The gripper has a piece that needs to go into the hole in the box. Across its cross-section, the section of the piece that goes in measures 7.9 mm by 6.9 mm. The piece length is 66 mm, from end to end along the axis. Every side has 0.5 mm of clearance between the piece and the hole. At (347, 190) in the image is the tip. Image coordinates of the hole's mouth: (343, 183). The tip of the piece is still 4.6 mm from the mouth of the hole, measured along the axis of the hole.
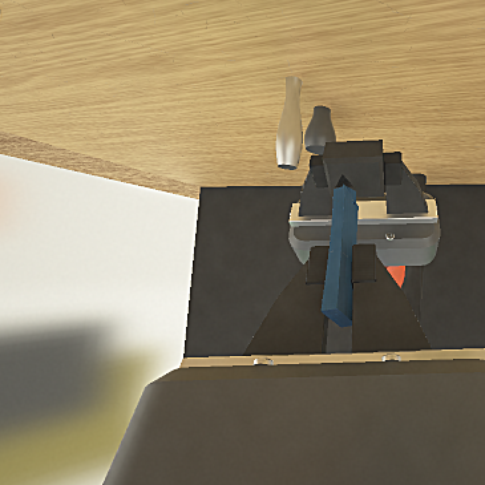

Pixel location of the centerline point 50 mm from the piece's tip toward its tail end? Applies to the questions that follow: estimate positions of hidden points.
(341, 279)
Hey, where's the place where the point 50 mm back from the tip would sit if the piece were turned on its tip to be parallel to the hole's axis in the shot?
(336, 277)
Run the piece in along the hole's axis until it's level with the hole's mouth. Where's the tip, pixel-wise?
(347, 184)
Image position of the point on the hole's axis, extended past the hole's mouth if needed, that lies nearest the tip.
(343, 189)
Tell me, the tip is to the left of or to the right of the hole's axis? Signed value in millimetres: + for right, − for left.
2
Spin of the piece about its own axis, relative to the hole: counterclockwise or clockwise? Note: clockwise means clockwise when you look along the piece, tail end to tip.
Counterclockwise
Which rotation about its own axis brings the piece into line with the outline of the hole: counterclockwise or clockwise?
Clockwise
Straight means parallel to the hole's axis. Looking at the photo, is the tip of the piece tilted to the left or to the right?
To the left.
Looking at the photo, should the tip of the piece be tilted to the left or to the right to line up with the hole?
To the right.
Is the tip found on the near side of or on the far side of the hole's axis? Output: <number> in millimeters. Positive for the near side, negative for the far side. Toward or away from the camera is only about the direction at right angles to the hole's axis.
0
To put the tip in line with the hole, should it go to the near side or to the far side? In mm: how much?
0 mm
